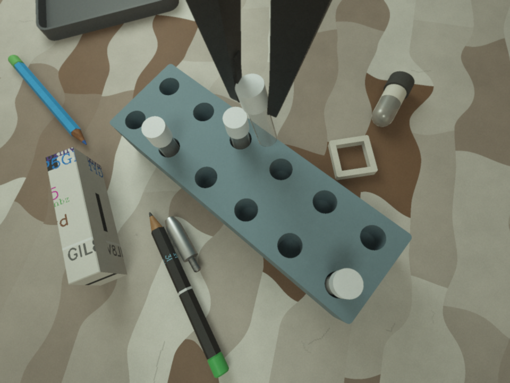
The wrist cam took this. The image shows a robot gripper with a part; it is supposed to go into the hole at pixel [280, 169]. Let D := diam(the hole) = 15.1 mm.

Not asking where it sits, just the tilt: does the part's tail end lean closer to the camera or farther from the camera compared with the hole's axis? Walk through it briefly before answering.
If it were straight, the part would be seen about 27° from end-on
It's seen about 32° from end-on
Its tail end leans 32 - 27 = 5° farther from the camera, so its bottom points closer to the camera
Answer: farther
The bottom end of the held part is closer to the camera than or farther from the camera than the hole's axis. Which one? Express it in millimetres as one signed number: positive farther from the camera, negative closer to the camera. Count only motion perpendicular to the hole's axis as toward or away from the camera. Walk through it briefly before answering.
Bottom at (267, 139), hole at (280, 169)
Gap along the axis ≈ 12.0 mm
Pushed straight in, it lands at (268, 147)
Its miss has a component of 22.4 px farther from the camera
Scale that way ≈ 1.41 px/mm
Offset = 22.4 / 1.41 = 15.9 mm
Answer: 15.9
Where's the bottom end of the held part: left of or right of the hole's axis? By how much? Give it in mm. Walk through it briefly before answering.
Bottom at (267, 139), hole at (280, 169)
Gap along the axis ≈ 12.0 mm
Pushed straight in, it lands at (268, 147)
Its miss has a component of 11.4 px left
Scale that way ≈ 1.53 px/mm
Offset = 11.4 / 1.53 = 7.5 mm
Answer: 7.5 mm left
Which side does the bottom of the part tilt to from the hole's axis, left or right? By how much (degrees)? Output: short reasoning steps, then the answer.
Bottom at (267, 139)
50 mm back along its center line: (249, 85)
If it were straight, that would be at (263, 90)
The difference has a component of 14.1 px left
At about 2.09 px/mm, that's 14.1 / 2.09 = 6.7 mm
Its tail end leans asin(6.7 / 50) = 8° that way, so its bottom points right
Answer: 8° right
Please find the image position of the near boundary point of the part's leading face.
(268, 146)
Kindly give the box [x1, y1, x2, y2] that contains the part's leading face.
[259, 131, 276, 146]
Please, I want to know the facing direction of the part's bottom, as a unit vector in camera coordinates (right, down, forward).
[0.21, 0.36, 0.91]
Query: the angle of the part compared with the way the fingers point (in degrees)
14
